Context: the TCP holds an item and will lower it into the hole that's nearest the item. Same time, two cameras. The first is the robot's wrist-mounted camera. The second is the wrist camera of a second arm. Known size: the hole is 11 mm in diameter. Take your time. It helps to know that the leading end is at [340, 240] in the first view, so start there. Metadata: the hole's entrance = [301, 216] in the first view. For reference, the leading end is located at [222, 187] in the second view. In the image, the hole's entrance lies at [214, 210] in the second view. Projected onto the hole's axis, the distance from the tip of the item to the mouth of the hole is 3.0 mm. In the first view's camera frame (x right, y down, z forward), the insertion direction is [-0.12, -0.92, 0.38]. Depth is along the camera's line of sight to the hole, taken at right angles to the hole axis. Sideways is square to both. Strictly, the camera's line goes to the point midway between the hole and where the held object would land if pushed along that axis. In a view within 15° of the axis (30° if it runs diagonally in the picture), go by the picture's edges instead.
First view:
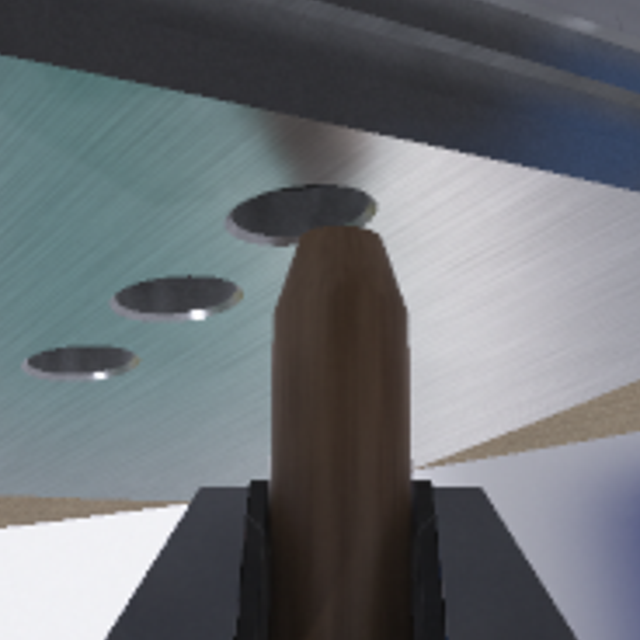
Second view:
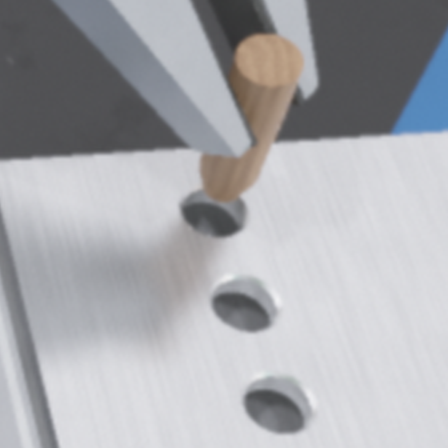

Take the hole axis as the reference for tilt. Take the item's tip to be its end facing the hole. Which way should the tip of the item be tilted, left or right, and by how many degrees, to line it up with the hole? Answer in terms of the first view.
Left, 7 degrees
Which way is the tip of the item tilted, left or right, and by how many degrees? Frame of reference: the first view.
Right, 7 degrees
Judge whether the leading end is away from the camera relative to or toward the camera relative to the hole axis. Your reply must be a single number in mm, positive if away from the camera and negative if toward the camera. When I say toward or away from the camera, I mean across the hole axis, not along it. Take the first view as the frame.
-1.4
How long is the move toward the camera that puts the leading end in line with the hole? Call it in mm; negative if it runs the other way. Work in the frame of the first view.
-1.4
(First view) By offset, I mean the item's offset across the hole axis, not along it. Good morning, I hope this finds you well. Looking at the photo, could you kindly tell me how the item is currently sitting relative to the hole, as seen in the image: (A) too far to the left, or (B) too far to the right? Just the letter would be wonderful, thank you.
B
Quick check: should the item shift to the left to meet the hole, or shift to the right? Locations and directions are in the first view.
It should shift to the left.
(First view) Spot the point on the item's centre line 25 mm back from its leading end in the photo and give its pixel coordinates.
[340, 566]
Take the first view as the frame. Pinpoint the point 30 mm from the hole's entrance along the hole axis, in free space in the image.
[349, 598]
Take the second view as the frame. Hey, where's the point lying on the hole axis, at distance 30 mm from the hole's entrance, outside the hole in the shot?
[264, 101]
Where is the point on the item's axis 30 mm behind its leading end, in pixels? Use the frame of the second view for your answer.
[259, 88]
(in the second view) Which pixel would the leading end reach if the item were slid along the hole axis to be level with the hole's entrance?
[217, 197]
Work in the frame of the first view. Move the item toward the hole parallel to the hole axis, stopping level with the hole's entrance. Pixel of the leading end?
[336, 205]
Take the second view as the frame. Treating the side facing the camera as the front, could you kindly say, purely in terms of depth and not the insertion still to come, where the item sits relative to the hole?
Behind it
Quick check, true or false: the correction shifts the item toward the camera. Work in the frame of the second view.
True
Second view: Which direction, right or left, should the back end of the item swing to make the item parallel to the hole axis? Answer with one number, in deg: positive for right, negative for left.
+2
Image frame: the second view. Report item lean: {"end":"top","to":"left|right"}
{"end":"top","to":"left"}
